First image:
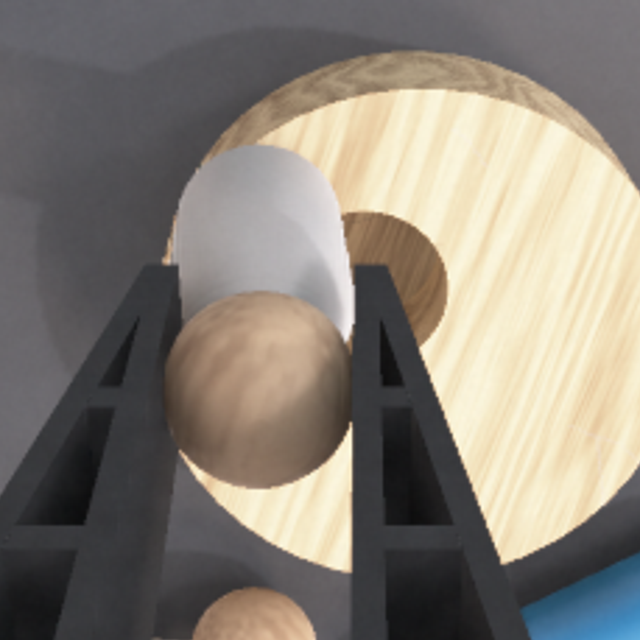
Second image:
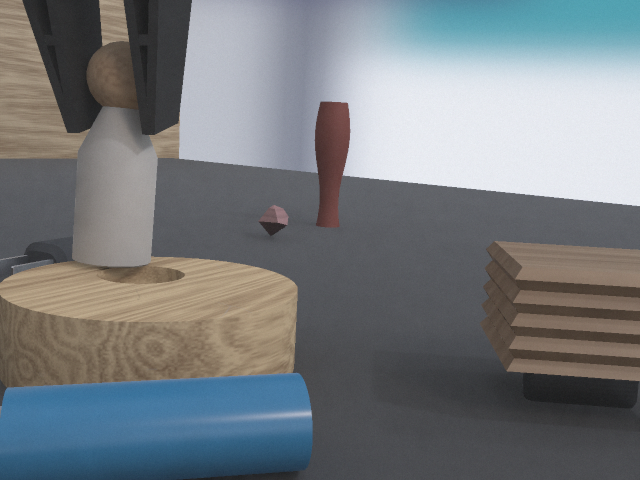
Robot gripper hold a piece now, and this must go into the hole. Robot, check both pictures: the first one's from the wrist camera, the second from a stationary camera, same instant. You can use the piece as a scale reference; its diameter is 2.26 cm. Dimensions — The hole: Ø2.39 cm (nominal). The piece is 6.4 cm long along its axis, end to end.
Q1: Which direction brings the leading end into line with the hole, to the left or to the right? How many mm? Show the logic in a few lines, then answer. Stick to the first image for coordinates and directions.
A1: Leading end at (259, 221), hole at (364, 290)
Gap along the axis ≈ 0.7 mm
Pushed straight in, it lands at (259, 220)
Its miss has a component of 105.4 px to the left
Scale that way ≈ 7.14 px/mm
Offset = 105.4 / 7.14 = 14.8 mm
So: 14.8 mm right

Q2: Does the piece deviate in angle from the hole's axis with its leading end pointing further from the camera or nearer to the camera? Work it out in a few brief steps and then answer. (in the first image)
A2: If it were straight, the piece would be seen about 21° from end-on
It's seen about 19° from end-on
Its back end leans 21 - 19 = 2° nearer to the camera, so its leading end points further from the camera
So: further

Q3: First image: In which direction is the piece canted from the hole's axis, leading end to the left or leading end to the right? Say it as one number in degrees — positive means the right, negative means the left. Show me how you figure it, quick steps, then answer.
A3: Leading end at (259, 221)
50 mm back along its center line: (259, 373)
If it were straight, that would be at (241, 387)
The difference has a component of 18.4 px to the right
At about 9.44 px/mm, that's 18.4 / 9.44 = 1.9 mm
Its back end leans asin(1.9 / 50) = 2° that way, so its leading end points to the left
So: -2

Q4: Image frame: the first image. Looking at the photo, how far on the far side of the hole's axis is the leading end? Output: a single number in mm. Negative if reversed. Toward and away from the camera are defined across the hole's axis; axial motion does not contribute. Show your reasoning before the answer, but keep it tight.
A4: The first image: leading end at (259, 221), hole at (364, 290)
The second image: leading end at (111, 260), hole at (141, 274)
Let g be the gap along the axis, d the offset away from the first image's camera, and s the offset to the right in the first image
s ≈ -14.8 mm
In the first image it looks -10.6 mm out along the axis: 0.39 g + 0.92 d + 0.08 s = -10.6
In the second image it looks 4.0 mm out along the axis: 0.98 g - 0.19 d - 0.09 s = 4.0
Solving: g = 0.7 mm, d = -10.5 mm
So: -10.5

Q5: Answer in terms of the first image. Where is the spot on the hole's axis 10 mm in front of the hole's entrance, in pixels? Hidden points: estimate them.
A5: (366, 320)

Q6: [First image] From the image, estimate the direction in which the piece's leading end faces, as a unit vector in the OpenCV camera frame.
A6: [-0.07, -0.25, 0.97]

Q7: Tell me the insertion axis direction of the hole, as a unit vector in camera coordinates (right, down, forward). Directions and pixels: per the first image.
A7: [-0.03, -0.28, 0.96]

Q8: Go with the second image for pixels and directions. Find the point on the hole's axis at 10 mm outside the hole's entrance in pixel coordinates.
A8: (141, 239)

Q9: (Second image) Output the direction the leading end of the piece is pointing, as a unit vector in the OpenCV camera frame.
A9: [-0.09, 0.99, 0.12]

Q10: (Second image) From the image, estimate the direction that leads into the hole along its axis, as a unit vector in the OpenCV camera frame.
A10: [-0.05, 0.99, 0.15]

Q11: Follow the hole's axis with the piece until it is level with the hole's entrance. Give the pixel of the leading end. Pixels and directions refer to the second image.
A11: (111, 263)
